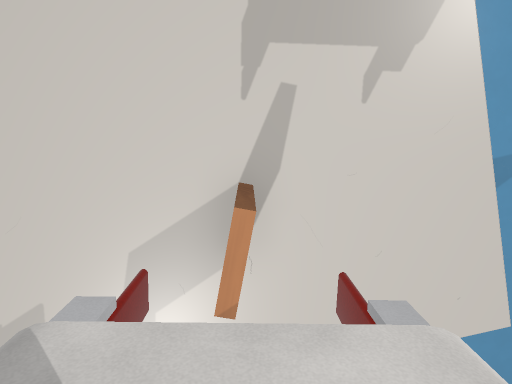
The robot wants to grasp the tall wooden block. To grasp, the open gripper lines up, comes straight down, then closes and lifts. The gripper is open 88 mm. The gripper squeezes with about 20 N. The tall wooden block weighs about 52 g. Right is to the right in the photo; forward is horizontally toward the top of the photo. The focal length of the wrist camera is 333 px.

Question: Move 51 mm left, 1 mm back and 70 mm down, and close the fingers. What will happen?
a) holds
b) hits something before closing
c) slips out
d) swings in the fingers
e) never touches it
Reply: b

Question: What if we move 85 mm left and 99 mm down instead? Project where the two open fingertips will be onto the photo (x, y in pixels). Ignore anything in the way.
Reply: [73, 232] and [191, 234]

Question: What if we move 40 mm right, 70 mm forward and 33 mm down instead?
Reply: [236, 138] and [400, 142]

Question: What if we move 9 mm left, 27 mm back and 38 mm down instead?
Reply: [155, 304] and [303, 305]

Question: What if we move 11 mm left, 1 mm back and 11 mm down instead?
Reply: [132, 282] and [308, 285]

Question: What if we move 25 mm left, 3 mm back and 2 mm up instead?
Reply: [93, 299] and [284, 302]

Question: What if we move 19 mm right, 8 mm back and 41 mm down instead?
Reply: [202, 272] and [349, 274]

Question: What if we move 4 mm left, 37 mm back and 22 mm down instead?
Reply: [156, 336] and [316, 337]

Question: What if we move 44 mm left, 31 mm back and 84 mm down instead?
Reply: [123, 277] and [244, 279]
